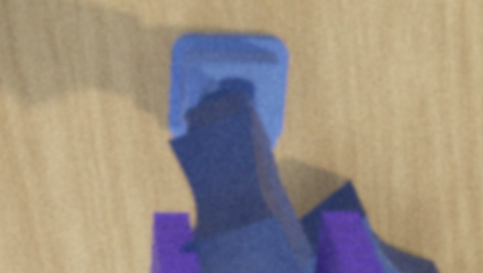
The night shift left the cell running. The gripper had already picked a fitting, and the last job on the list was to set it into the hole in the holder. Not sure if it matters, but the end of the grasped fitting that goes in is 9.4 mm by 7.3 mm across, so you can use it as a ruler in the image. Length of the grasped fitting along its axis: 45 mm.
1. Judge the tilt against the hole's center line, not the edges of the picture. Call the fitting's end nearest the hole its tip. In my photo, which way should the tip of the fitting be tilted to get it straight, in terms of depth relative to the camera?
Away from the camera

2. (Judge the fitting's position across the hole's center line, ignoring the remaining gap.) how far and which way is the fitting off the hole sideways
2 mm left

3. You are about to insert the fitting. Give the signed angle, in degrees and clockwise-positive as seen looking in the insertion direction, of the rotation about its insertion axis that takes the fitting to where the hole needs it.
+24.9°

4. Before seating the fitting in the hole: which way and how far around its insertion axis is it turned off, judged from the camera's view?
counterclockwise 24.9°

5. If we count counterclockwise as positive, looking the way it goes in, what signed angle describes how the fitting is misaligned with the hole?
24.9°
